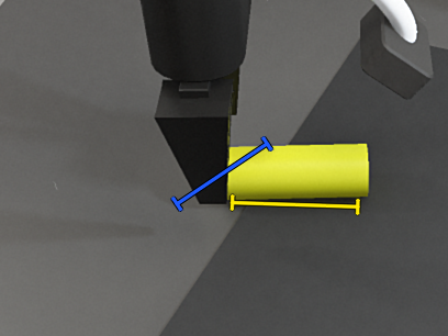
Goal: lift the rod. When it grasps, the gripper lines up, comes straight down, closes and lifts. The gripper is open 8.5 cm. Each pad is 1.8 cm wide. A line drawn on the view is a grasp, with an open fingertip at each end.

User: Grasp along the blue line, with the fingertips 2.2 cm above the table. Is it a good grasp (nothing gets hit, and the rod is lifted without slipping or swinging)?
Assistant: No.
